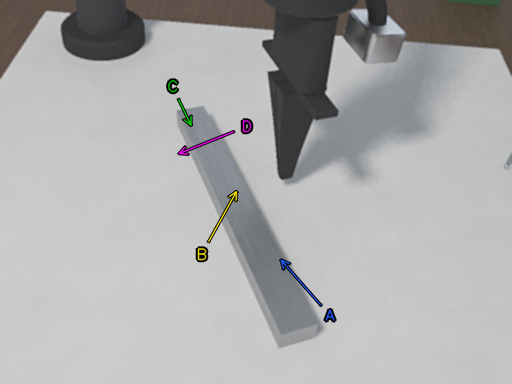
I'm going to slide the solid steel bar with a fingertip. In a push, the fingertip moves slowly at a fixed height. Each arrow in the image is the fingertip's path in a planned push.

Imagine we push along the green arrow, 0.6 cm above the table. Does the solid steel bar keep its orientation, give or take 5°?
Yes
